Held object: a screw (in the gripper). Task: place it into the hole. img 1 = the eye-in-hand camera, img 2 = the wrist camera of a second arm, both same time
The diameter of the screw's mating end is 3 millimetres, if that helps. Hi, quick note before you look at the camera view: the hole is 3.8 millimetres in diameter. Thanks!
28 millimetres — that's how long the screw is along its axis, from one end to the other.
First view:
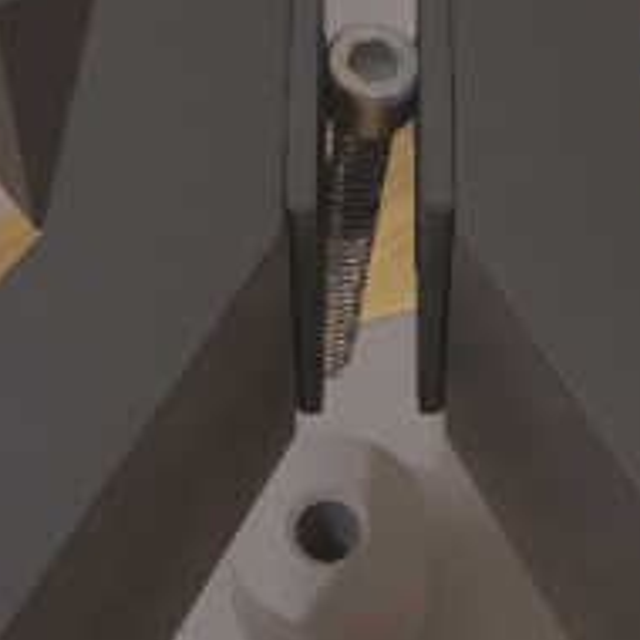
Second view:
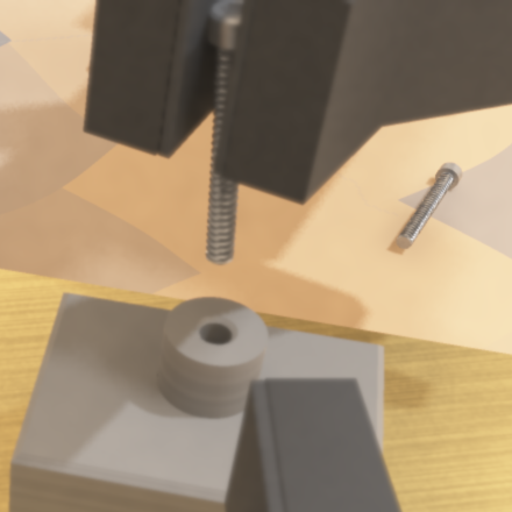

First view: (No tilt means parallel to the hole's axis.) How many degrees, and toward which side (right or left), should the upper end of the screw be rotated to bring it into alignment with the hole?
5° to the left
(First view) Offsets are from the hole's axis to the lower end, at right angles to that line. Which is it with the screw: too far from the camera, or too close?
Too far from the camera, 4 mm.
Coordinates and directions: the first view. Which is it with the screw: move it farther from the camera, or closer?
Move it closer to the camera, 4 mm.
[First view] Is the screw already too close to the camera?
No
